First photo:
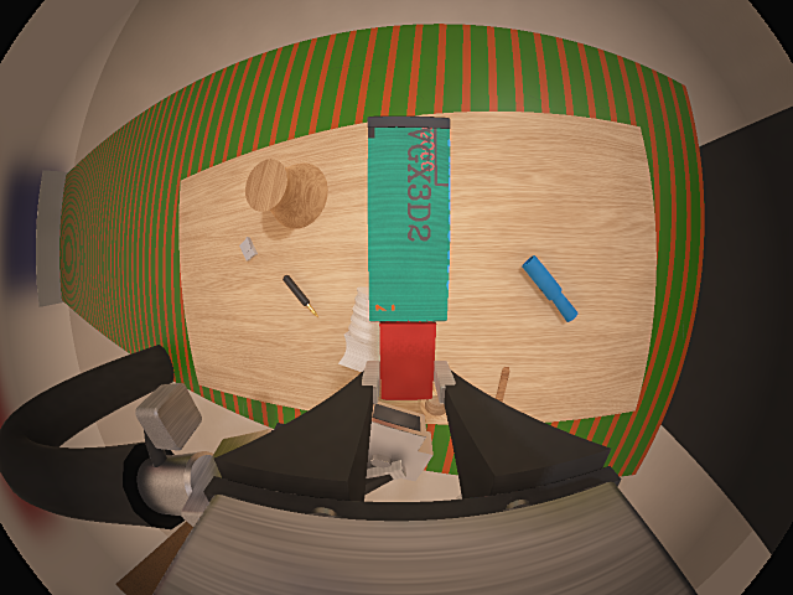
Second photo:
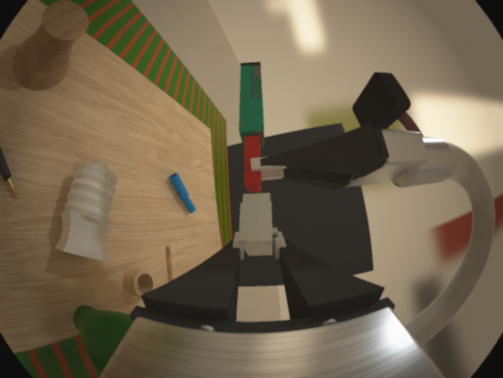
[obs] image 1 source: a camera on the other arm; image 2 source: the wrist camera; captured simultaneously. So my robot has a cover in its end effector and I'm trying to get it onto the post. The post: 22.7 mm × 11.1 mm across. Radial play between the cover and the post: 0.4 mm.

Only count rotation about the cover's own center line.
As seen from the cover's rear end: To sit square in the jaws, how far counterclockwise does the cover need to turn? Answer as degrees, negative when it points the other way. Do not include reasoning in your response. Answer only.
-5.7

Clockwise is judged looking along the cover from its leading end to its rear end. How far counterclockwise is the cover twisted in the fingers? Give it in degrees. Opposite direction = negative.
-5.7
